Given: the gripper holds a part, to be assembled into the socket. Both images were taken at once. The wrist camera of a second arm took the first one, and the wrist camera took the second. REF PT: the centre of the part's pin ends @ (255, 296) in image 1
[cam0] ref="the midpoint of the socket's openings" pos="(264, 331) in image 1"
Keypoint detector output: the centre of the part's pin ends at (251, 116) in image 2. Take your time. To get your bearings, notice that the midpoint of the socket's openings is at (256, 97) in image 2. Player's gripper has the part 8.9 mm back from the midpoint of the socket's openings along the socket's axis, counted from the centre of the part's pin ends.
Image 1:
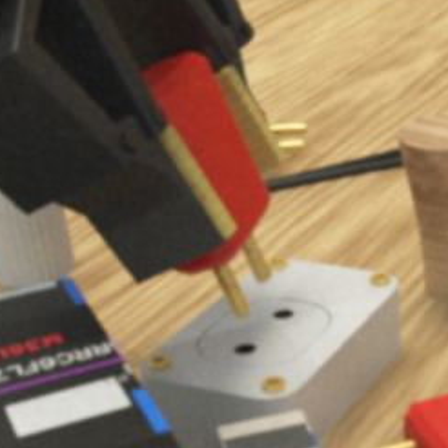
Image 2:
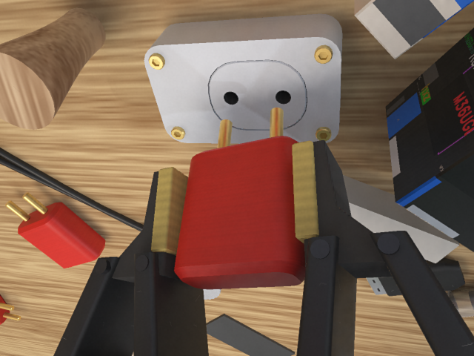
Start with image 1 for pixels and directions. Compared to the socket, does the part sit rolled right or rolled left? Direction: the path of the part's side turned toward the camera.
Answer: Right
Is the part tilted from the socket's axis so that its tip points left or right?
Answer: Right
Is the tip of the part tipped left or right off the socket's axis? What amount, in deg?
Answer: Right, 18 degrees
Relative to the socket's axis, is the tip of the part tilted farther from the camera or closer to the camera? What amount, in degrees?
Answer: Closer, 6 degrees
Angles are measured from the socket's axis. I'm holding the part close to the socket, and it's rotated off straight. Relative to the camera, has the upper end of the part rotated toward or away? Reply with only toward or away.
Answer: away
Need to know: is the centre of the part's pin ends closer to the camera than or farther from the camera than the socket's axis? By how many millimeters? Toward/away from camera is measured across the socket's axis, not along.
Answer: Farther, 2 mm
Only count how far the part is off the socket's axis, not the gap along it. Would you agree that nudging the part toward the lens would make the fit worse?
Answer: No
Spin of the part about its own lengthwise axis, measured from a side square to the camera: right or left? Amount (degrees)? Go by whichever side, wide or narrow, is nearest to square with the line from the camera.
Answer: Left, 26 degrees
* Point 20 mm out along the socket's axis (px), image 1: (255, 257)
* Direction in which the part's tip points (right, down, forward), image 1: [0.36, 0.82, 0.44]
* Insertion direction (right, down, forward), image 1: [0.04, 0.86, 0.51]
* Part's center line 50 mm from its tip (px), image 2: (241, 256)
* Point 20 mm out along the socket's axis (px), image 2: (246, 130)
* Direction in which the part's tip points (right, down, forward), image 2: [0.07, -0.87, 0.49]
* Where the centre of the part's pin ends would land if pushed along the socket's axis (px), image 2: (255, 102)
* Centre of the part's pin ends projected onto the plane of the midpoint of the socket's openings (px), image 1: (259, 328)
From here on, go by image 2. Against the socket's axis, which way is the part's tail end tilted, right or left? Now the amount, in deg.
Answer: Right, 11 degrees
